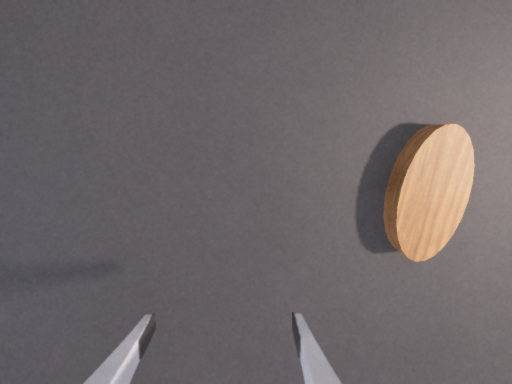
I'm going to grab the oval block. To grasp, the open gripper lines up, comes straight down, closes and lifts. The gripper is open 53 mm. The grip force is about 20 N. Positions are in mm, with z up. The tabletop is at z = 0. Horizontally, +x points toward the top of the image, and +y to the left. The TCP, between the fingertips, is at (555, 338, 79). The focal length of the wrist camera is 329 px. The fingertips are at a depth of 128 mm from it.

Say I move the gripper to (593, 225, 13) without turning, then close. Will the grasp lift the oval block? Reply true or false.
true
